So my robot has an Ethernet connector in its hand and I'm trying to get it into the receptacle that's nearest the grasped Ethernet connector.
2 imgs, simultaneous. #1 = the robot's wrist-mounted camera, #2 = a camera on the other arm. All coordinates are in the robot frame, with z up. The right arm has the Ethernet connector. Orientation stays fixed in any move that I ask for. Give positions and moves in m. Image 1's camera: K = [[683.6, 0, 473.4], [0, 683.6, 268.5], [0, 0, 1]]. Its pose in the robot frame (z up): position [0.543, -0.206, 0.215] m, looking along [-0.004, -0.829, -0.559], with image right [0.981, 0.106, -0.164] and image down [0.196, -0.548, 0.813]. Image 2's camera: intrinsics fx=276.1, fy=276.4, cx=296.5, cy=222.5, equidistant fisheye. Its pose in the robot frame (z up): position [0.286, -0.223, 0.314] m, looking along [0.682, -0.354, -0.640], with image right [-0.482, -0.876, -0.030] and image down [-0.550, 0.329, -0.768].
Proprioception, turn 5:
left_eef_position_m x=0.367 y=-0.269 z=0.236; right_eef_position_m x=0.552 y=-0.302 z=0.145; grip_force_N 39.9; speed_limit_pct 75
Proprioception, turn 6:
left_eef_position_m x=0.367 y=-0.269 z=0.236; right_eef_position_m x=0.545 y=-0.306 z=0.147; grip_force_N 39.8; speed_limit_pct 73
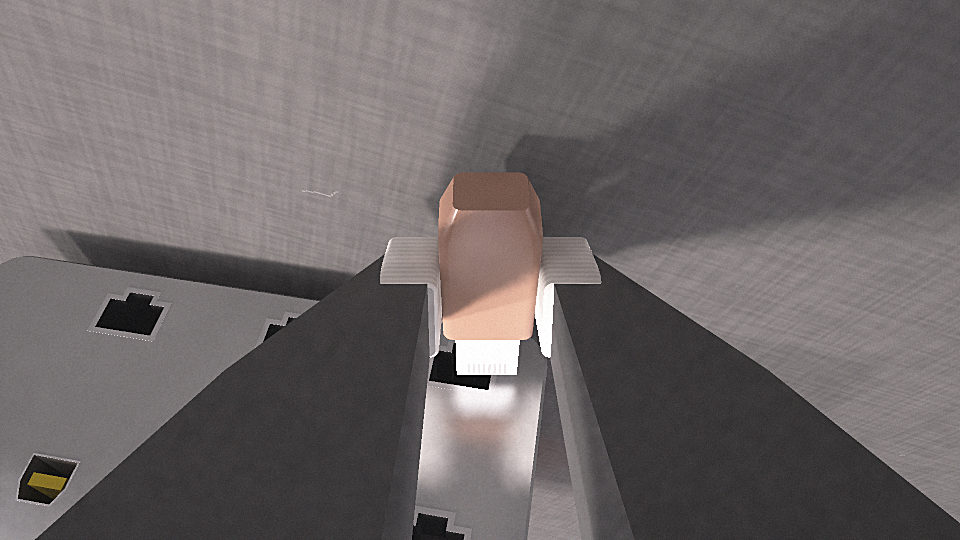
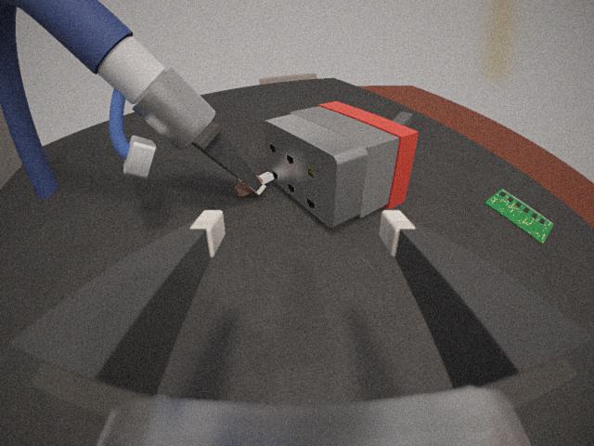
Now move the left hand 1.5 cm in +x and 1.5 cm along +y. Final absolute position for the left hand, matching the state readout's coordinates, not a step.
x=0.382 y=-0.254 z=0.236
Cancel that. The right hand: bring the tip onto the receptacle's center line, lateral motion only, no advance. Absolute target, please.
x=0.540 y=-0.306 z=0.149
